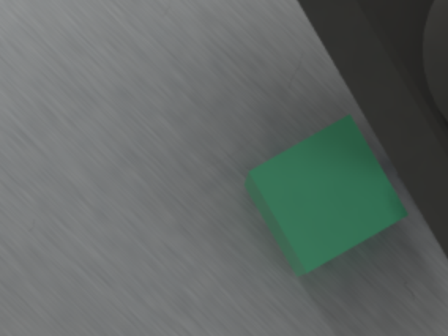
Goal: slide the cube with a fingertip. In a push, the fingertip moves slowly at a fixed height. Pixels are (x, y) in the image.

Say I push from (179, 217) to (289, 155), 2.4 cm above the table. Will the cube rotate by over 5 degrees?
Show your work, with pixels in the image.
In the image, it goes mostly right.
The center of mass is at (322, 199).
The push's line passes above the center of mass.
Pushing right, above the center of mass, turns it clockwise.
Answer: Yes.
